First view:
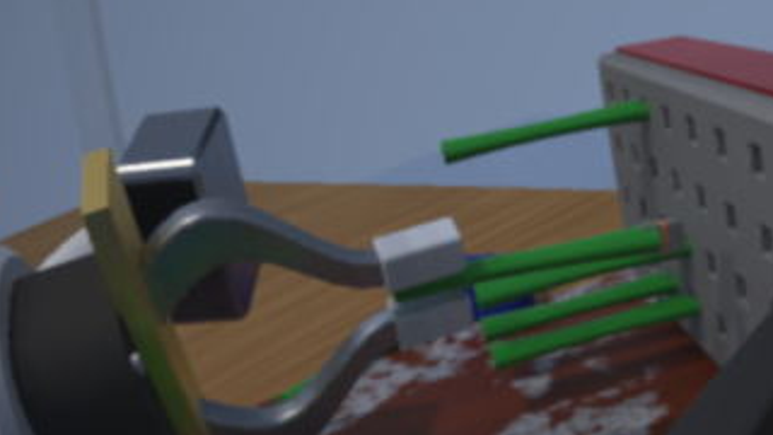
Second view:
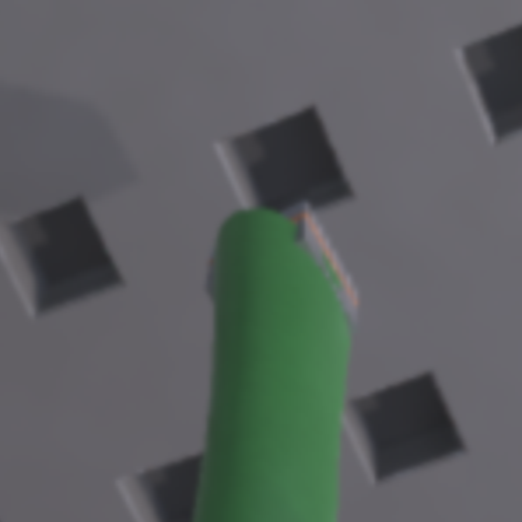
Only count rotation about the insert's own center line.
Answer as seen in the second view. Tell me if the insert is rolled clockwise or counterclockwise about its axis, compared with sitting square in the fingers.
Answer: Counterclockwise
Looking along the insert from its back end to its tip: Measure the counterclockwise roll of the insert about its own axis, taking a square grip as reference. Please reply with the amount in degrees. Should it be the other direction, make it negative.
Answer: 29.4
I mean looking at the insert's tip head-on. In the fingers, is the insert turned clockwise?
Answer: Yes
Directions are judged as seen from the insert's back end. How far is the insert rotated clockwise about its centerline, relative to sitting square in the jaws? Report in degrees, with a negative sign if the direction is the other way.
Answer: -29.4
